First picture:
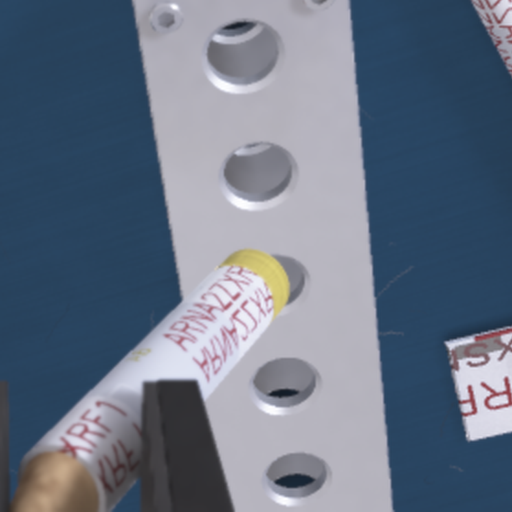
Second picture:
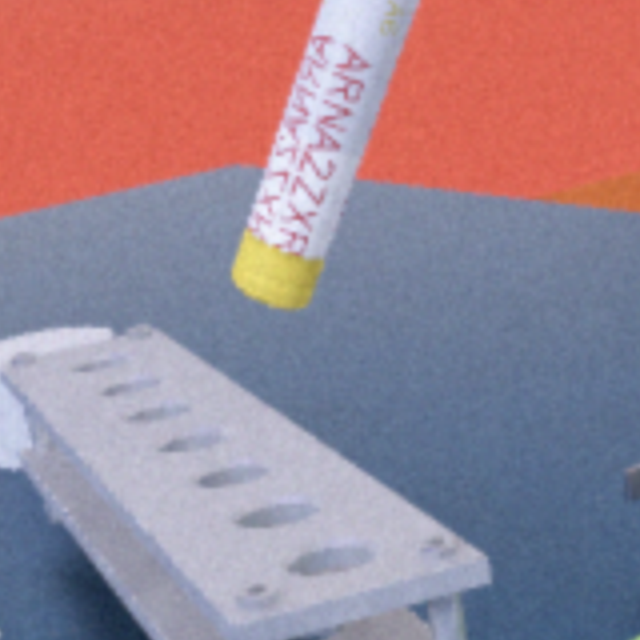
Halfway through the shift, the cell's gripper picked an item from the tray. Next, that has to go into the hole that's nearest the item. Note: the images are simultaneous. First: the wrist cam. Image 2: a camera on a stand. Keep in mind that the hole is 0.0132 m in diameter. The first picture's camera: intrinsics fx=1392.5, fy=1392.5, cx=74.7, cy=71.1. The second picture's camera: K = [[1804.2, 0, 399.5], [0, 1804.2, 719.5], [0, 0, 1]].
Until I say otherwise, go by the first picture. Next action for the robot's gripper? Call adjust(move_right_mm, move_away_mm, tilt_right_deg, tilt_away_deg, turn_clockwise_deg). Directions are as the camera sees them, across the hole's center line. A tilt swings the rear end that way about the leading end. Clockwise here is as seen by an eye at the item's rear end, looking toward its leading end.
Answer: adjust(4.3, 1.1, 23, 18, 0)
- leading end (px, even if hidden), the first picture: (255, 281)
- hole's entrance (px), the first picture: (258, 176)
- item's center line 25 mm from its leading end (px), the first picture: (200, 340)
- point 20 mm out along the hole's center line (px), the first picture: (271, 235)
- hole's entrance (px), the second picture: (277, 510)
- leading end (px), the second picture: (268, 293)
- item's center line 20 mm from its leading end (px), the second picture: (312, 169)
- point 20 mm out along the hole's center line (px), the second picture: (256, 389)
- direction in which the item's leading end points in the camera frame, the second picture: [-0.36, 0.80, 0.48]
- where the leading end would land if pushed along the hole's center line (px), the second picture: (304, 505)
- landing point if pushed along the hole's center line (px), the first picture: (235, 176)
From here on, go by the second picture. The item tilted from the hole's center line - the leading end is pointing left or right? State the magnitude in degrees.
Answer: 28 degrees left
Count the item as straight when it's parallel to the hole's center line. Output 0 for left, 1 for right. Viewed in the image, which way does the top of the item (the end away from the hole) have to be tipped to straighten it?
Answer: 0
